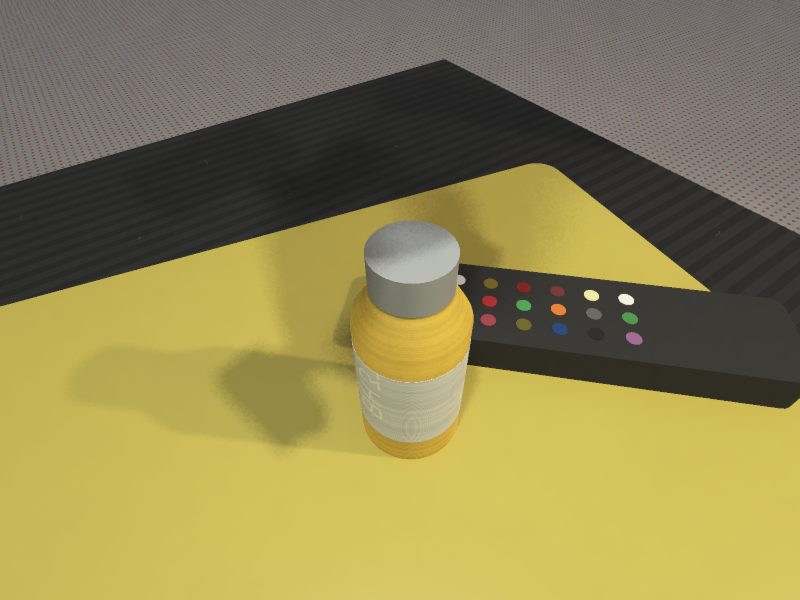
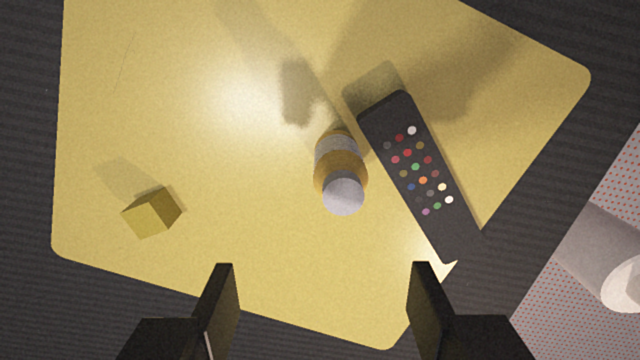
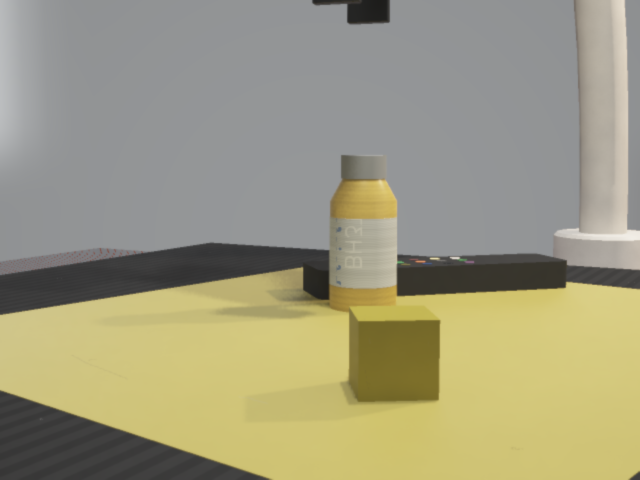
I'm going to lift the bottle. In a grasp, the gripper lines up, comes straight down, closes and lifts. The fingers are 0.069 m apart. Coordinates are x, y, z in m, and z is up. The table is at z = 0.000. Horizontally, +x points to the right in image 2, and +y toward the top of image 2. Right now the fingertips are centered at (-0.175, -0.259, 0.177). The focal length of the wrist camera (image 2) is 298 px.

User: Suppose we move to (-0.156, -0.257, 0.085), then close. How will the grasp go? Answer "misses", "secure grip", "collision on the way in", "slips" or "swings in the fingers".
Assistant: secure grip

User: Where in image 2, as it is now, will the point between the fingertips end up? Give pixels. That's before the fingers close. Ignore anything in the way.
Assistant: (349, 184)

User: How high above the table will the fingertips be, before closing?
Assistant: 0.085 m

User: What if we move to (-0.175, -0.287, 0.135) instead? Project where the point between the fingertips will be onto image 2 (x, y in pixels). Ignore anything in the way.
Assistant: (321, 269)

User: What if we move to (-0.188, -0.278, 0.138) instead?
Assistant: (297, 260)
